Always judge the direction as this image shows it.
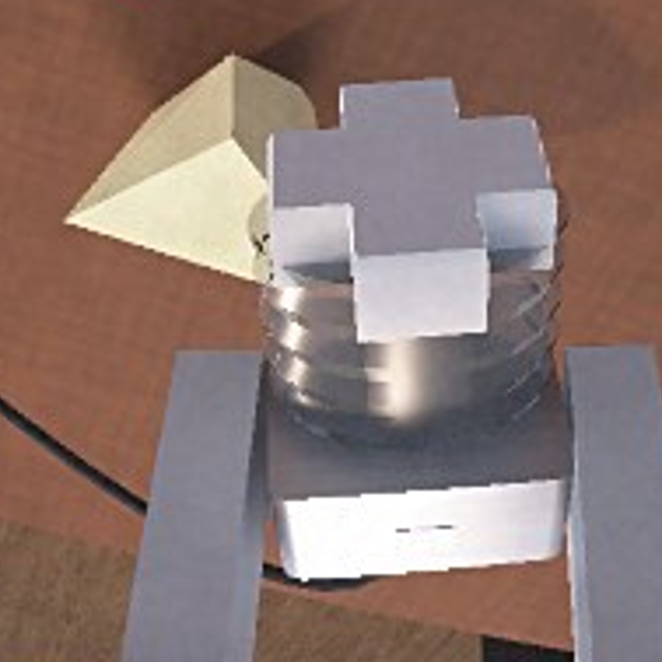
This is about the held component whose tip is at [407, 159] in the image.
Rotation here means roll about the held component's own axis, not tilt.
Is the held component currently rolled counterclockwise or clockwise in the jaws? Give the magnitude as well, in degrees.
Counterclockwise, 5.7°
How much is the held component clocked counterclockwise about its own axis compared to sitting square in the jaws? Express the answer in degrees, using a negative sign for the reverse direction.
+5.7
